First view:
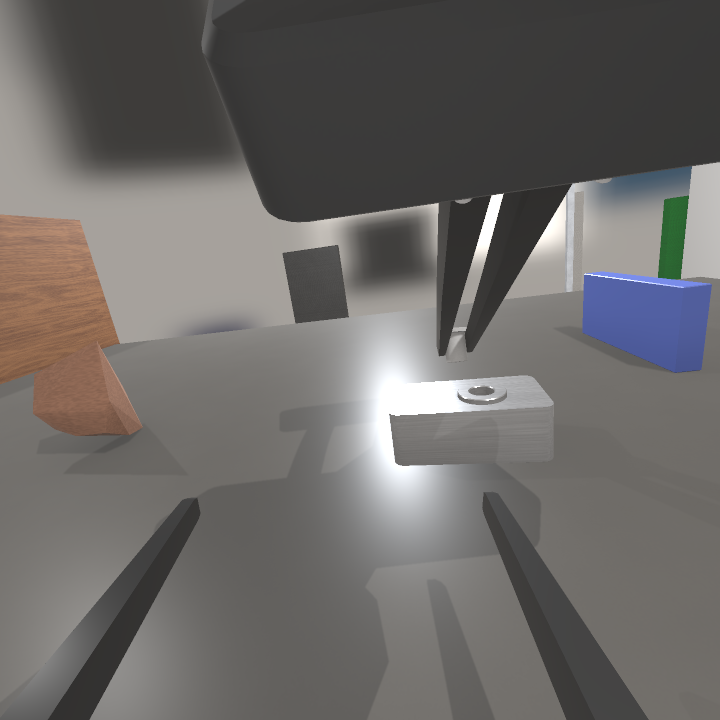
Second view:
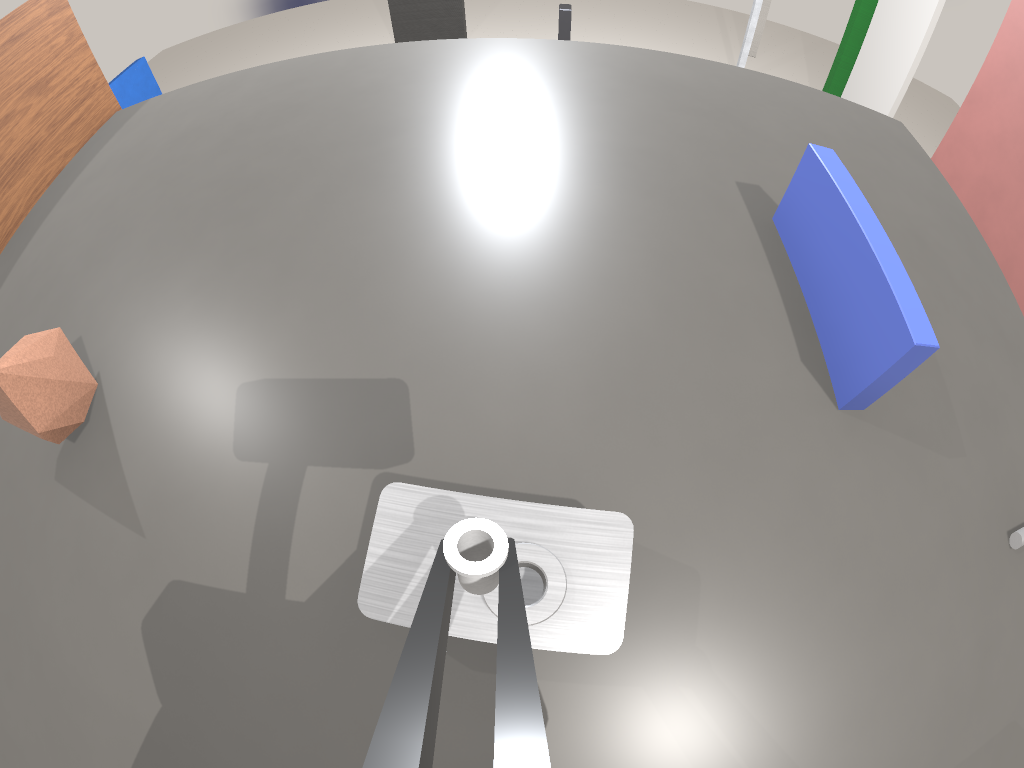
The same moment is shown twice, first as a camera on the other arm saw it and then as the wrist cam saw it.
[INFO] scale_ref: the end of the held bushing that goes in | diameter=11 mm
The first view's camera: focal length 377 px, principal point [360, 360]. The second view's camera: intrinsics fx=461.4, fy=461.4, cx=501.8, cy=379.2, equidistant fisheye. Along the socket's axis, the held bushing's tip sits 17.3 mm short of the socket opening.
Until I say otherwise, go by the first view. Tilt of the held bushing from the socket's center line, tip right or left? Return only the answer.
Right

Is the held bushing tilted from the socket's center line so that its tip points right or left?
Right

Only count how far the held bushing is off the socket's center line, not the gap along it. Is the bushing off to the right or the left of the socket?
It's off to the left.

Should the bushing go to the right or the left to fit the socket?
It should go to the right.

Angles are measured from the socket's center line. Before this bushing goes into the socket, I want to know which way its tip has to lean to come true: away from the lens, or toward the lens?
Away from the lens

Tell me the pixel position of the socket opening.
[481, 390]

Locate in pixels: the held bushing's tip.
[457, 361]

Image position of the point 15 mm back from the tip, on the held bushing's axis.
[453, 333]

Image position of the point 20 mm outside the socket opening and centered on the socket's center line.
[479, 354]

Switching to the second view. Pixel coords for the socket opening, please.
[524, 584]

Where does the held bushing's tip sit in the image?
[479, 575]

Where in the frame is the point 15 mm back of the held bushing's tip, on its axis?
[476, 549]

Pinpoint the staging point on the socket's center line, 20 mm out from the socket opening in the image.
[525, 580]

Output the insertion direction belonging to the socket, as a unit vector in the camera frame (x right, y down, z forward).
[0.03, 0.47, 0.88]

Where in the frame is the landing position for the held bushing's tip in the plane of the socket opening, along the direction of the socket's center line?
[484, 579]

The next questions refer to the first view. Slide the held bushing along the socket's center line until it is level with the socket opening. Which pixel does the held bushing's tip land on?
[459, 392]

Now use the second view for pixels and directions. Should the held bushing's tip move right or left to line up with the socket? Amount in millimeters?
Right, 11.6 mm

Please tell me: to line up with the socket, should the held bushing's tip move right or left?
Right

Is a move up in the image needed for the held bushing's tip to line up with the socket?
No

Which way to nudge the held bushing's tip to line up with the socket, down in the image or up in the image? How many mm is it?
Down, 1.5 mm
